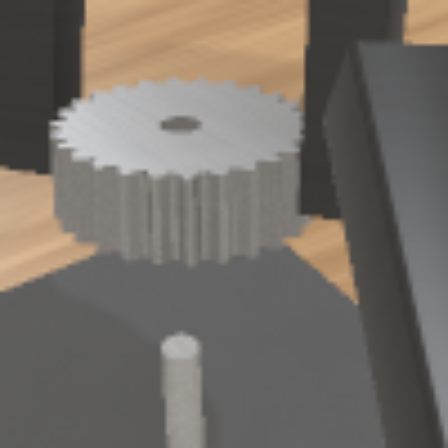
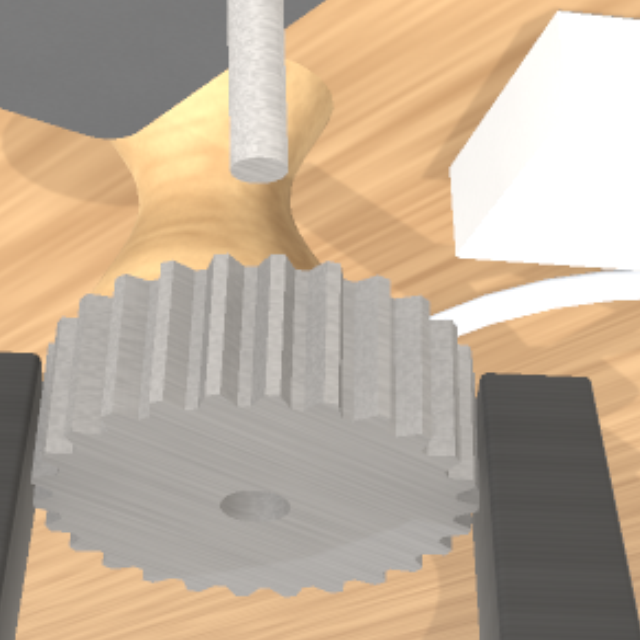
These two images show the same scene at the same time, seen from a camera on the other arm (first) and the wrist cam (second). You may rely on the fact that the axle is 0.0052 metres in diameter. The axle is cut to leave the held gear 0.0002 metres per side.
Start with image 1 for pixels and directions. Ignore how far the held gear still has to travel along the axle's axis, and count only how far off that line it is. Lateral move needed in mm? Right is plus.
-1 mm
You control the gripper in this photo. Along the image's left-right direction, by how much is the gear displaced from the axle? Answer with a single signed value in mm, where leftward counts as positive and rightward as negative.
-1 mm
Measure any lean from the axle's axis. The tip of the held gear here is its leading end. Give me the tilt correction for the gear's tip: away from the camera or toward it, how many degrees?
Away from the camera, 11°
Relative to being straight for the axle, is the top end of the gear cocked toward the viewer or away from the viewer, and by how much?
Away from the viewer, 11°
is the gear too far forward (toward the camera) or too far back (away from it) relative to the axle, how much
too far back, 4 mm
